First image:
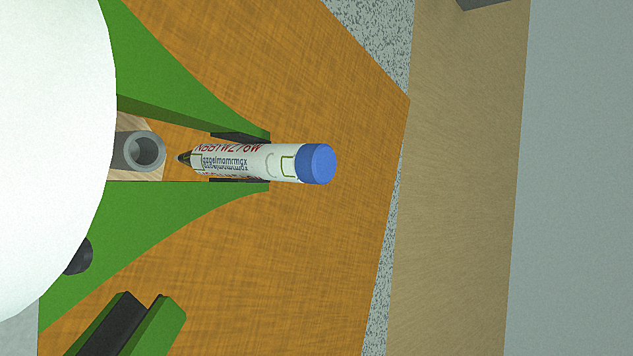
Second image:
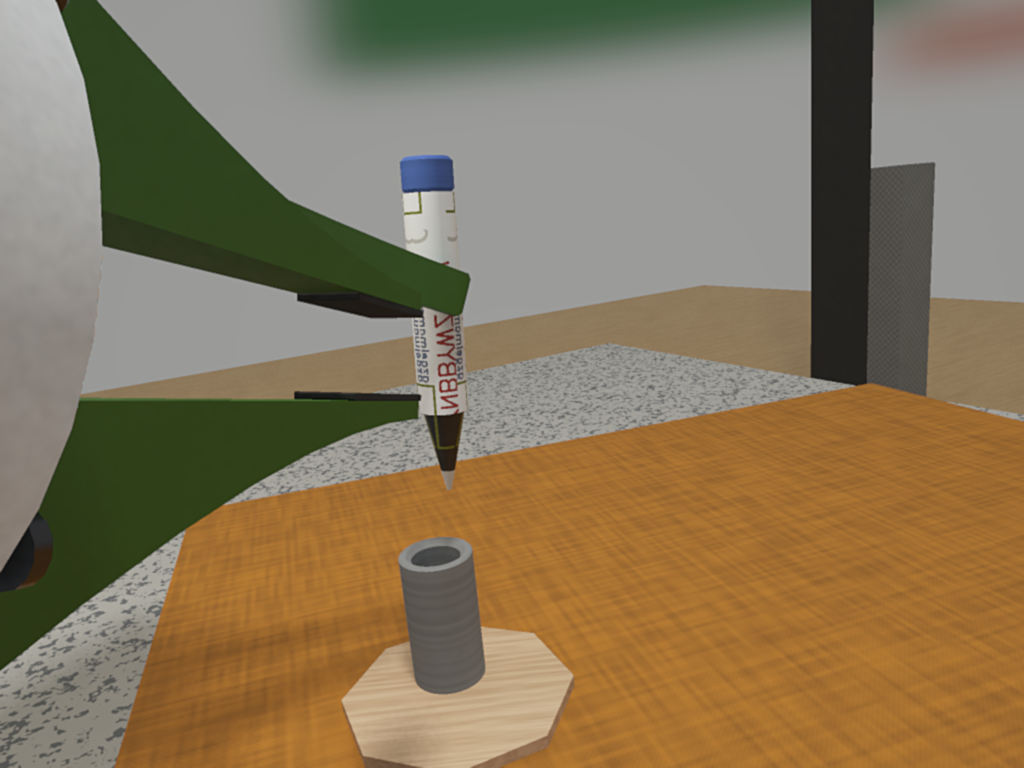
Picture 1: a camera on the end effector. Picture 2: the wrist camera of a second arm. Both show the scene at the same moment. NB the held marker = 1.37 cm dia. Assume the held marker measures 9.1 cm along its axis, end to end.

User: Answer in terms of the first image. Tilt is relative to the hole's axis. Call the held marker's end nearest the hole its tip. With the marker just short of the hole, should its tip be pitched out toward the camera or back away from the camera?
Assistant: Back away from the camera
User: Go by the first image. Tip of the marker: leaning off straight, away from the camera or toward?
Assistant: Toward
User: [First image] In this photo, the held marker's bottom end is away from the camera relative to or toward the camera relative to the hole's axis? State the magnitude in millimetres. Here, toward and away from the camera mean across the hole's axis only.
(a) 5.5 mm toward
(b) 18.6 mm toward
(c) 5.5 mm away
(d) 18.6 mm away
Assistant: c
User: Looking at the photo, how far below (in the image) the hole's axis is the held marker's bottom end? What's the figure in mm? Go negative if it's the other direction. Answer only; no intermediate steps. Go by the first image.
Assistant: 2.8
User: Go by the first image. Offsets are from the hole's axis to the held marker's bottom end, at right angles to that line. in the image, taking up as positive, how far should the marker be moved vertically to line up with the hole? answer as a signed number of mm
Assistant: +2.8 mm
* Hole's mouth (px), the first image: (146, 151)
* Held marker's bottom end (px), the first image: (174, 157)
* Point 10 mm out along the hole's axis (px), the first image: (155, 151)
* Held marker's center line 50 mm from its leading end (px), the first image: (244, 160)
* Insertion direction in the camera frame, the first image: [-0.76, -0.05, 0.65]
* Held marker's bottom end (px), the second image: (449, 489)
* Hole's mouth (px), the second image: (435, 552)
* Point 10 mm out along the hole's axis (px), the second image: (431, 520)
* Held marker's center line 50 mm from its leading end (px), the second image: (437, 313)
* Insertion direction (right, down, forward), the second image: [0.09, 0.97, 0.23]
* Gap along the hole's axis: 18.6 mm
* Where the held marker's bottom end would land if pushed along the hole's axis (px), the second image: (456, 549)
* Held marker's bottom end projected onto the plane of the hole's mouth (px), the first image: (156, 157)
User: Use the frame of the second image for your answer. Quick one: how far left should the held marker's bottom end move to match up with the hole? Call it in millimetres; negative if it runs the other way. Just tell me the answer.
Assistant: 6.2
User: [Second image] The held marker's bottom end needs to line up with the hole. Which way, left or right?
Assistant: Left
